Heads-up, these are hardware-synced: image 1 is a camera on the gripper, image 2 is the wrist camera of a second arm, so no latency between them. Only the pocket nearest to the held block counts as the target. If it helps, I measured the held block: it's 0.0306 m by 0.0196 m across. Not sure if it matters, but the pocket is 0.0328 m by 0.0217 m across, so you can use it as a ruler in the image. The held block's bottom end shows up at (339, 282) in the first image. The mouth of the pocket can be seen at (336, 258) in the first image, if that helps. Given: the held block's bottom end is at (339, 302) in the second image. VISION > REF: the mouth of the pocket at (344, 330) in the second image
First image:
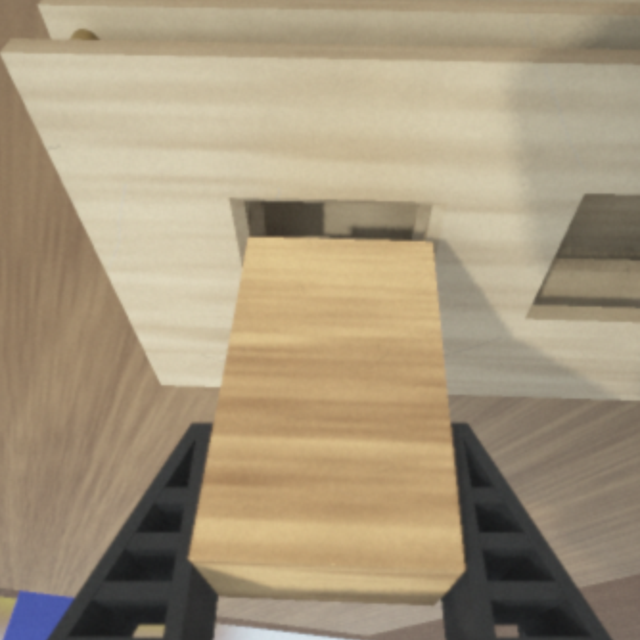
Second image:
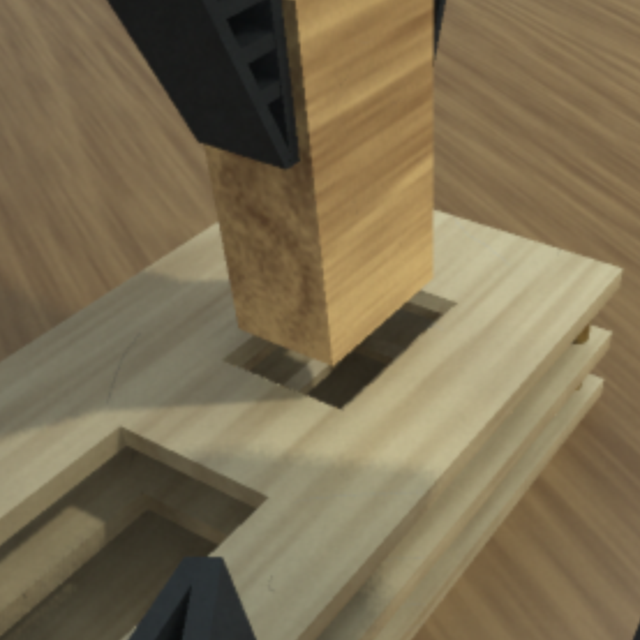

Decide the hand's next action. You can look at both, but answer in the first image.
It's lined up and straight, so push it straight in.
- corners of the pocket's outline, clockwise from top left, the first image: (242, 207), (433, 212), (415, 301), (257, 297)
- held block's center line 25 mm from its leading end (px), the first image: (334, 397)
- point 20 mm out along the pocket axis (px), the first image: (333, 341)
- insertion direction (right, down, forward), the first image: [0.04, -0.84, 0.54]
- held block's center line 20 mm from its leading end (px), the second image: (329, 194)
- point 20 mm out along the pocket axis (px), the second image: (335, 228)
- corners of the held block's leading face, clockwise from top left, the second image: (238, 328), (344, 247), (433, 278), (332, 366)
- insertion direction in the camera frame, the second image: [-0.01, 0.68, 0.73]
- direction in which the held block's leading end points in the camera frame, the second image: [-0.01, 0.68, 0.73]
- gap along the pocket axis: 6.2 mm
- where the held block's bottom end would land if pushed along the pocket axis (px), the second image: (342, 332)
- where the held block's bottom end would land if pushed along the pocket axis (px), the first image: (340, 258)
